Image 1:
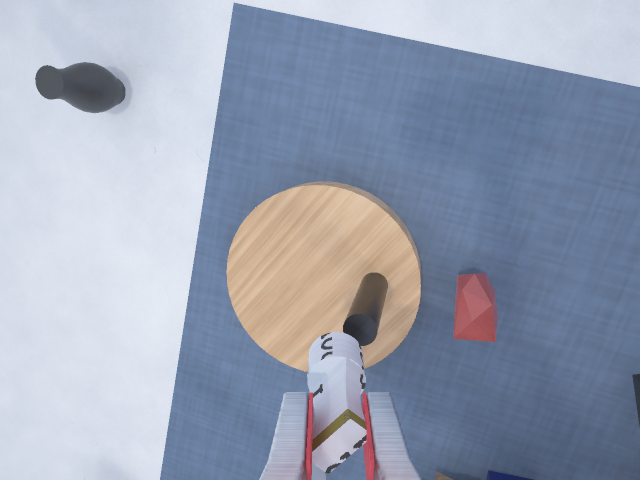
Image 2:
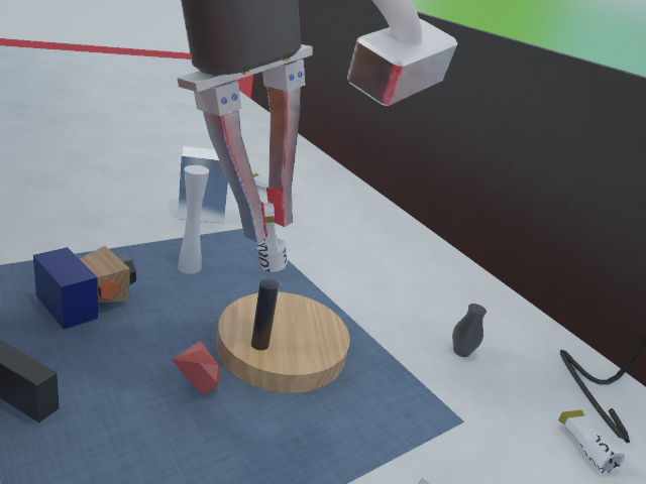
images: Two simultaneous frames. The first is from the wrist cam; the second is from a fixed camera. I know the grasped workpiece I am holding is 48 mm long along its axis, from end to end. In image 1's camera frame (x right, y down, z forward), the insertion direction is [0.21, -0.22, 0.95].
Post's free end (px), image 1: [360, 330]
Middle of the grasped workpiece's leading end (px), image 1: [335, 354]
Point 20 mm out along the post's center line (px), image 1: [352, 352]
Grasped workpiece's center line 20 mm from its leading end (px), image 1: [336, 387]
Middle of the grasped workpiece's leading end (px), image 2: [273, 264]
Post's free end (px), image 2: [269, 284]
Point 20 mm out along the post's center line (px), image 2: [272, 261]
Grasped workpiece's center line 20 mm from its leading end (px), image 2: [271, 242]
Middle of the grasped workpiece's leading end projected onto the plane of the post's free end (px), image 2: [271, 277]
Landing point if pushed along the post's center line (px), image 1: [341, 341]
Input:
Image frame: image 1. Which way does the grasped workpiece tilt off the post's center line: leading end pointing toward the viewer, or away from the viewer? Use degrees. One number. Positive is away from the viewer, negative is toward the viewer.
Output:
-3
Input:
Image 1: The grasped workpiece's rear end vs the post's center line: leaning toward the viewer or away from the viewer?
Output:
Away
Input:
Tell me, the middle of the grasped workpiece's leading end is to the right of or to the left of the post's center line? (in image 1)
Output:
Left
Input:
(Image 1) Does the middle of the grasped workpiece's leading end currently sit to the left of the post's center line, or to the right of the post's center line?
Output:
Left
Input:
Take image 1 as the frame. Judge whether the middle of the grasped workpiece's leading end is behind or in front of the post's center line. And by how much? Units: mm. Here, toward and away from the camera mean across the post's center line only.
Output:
8.3 mm behind
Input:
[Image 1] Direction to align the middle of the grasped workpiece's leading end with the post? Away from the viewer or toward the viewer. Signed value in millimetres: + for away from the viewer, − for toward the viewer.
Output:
-8.3
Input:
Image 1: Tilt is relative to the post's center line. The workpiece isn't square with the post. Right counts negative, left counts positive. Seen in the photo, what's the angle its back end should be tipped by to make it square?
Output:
13°
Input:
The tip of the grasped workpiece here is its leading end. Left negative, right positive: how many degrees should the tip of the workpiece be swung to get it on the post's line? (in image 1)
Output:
13°
